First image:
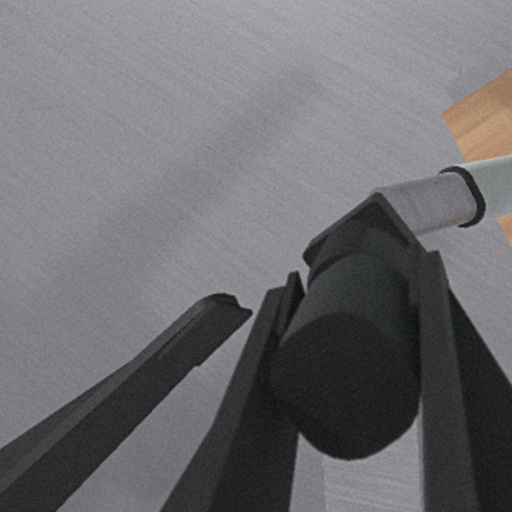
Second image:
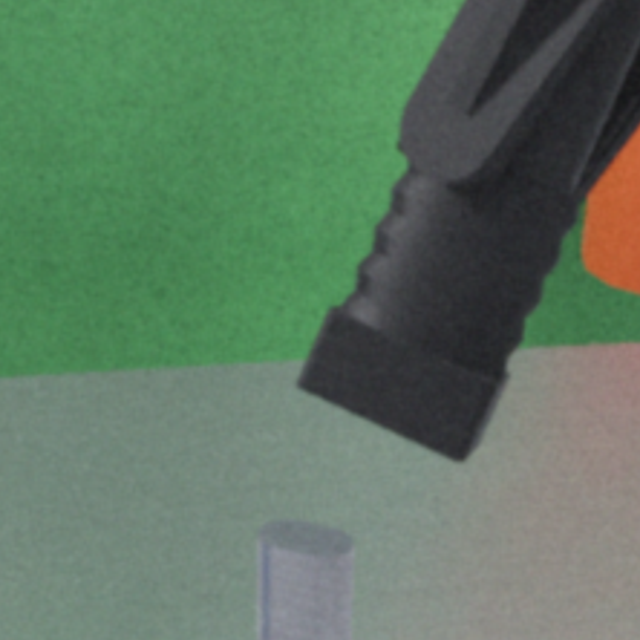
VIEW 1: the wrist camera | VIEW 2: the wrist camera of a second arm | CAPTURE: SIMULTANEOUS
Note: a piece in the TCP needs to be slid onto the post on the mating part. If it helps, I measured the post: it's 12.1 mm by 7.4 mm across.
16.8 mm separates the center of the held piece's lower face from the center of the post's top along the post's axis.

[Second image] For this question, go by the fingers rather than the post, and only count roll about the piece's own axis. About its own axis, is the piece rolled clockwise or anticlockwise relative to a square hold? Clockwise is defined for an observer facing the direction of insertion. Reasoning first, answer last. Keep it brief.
Across its leading end, its midline runs from (308, 379) to (470, 455)
Square in the fingers, that would run from (322, 379) to (459, 457)
So it's rolled about 23° anticlockwise
Answer: Anticlockwise

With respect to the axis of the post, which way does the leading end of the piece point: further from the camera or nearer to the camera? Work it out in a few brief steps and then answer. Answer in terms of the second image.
If it were straight, the piece would be seen about 64° from end-on
It's seen about 80° from end-on
Its back end leans 80 - 64 = 16° further from the camera, so its leading end points nearer to the camera
Answer: Nearer

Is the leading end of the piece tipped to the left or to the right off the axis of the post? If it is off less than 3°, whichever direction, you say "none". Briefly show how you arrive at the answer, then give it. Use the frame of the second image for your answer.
Leading end at (389, 417)
20 mm back along its center line: (458, 261)
If it were straight, that would be at (396, 257)
The difference has a component of 64.4 px to the right
At about 8.79 px/mm, that's 64.4 / 8.79 = 7.3 mm
Its back end leans asin(7.3 / 20) = 21° that way, so its leading end points to the left
Answer: Left

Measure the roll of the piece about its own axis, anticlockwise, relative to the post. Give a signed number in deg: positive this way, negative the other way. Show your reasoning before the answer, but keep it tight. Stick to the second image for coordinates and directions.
Across its leading end, its midline runs from (308, 379) to (470, 455)
Matched to the post, that would run from (311, 379) to (469, 457)
So it's rolled about 6° anticlockwise
Answer: 6
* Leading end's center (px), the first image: (378, 262)
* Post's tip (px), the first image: (387, 215)
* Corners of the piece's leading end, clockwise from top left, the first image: (307, 242), (379, 189), (451, 283), (378, 335)
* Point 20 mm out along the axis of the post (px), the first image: (333, 229)
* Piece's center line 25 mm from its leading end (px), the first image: (368, 300)
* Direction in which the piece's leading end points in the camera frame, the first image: [0.15, -0.13, 0.98]
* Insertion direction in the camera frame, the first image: [0.57, -0.08, 0.82]
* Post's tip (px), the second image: (306, 538)
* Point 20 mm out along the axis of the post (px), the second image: (308, 390)
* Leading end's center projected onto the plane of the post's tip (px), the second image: (383, 540)
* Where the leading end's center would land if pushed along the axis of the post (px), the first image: (421, 248)
